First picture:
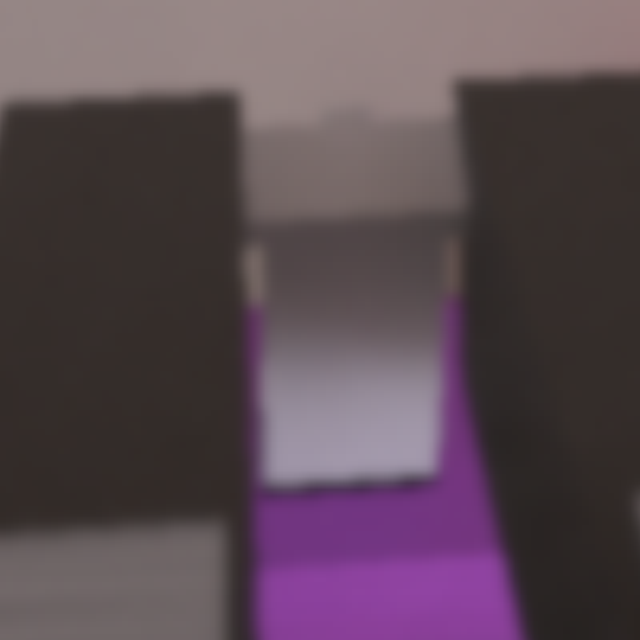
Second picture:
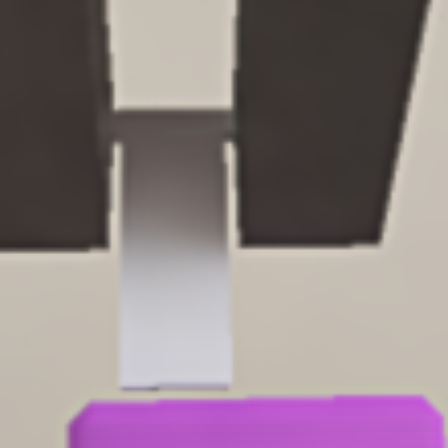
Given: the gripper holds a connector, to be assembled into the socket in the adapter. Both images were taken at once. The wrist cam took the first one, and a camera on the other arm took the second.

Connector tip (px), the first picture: [347, 438]
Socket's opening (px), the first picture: [346, 444]
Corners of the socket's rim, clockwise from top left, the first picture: [258, 403], [427, 393], [438, 486], [261, 498]
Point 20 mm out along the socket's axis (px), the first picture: [352, 214]
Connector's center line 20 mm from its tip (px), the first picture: [352, 208]
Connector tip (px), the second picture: [176, 389]
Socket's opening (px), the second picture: [176, 399]
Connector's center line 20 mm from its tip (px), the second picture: [173, 151]
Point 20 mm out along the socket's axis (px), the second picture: [174, 161]
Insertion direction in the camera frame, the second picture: [0.02, 0.97, -0.25]
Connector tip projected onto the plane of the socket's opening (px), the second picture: [176, 399]
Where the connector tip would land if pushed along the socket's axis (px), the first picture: [347, 446]

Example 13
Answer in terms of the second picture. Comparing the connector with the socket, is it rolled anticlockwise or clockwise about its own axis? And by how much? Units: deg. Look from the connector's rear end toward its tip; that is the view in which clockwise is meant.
0 deg
